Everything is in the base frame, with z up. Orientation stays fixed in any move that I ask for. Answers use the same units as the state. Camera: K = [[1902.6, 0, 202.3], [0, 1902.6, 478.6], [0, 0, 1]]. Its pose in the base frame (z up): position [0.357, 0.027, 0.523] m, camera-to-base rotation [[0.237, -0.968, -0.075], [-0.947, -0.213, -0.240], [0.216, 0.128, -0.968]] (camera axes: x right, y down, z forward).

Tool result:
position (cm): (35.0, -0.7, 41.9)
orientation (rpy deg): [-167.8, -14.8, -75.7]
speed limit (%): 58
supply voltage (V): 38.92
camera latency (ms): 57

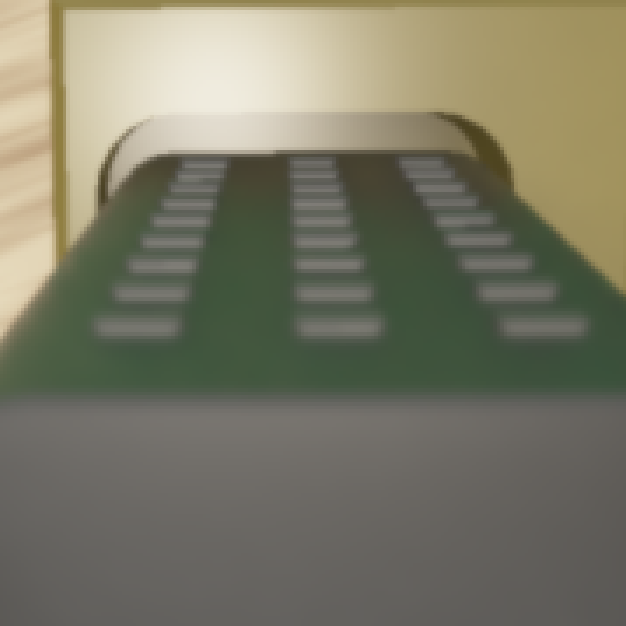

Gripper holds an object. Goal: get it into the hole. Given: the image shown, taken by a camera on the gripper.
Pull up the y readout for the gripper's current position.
-0.7

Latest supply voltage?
38.92 V
